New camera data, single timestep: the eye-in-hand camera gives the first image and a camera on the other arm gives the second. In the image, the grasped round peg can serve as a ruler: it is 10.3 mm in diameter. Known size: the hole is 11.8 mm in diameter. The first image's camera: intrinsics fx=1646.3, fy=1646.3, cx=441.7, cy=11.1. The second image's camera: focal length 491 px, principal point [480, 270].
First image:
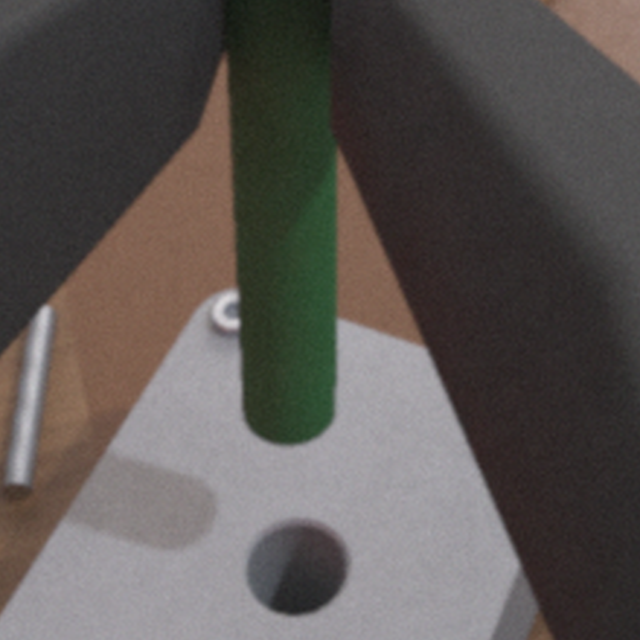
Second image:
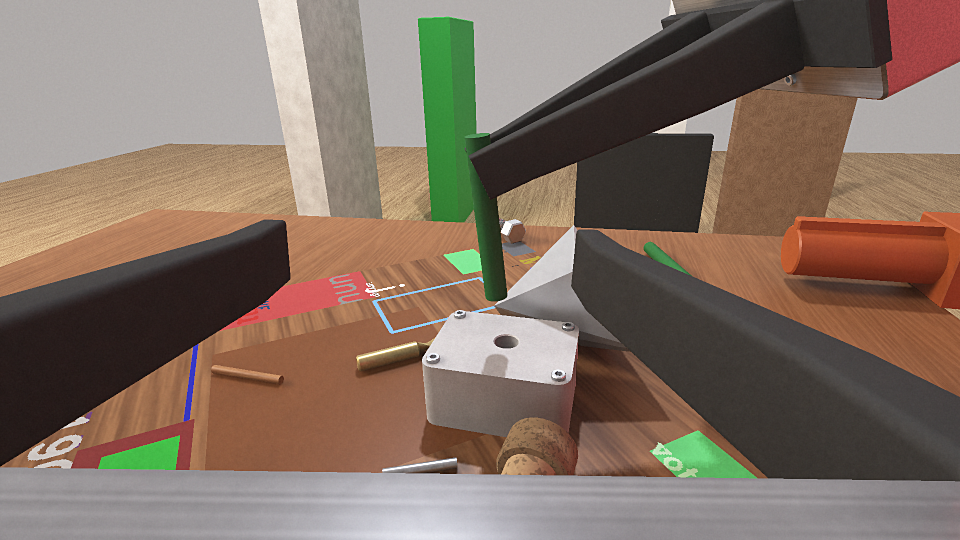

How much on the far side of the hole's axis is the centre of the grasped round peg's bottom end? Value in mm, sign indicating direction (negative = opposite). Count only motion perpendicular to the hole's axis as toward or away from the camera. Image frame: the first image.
+4.7
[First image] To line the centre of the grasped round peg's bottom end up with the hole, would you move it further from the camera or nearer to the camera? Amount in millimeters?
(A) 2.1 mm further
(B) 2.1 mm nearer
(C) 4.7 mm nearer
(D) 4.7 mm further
C
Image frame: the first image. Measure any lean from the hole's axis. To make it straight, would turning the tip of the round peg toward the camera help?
No
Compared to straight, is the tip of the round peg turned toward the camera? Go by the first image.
Yes
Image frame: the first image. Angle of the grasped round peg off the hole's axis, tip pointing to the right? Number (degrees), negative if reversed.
-1
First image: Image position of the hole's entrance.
[296, 566]
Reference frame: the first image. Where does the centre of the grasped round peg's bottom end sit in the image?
[289, 408]
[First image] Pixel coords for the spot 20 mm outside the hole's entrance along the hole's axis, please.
[290, 471]
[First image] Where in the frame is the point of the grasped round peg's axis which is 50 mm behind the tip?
[282, 45]
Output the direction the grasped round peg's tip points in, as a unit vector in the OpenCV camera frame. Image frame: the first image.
[-0.04, 0.80, 0.59]
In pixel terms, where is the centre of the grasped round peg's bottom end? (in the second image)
[496, 296]
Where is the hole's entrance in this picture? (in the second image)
[506, 341]
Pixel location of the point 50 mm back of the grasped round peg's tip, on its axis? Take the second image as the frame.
[483, 190]
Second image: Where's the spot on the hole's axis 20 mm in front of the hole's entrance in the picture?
[506, 304]
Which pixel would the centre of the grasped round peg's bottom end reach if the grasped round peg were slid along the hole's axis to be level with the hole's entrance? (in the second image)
[497, 342]
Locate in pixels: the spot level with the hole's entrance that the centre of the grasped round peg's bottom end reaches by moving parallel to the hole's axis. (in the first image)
[296, 530]
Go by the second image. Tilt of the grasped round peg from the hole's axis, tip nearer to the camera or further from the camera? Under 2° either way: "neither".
neither
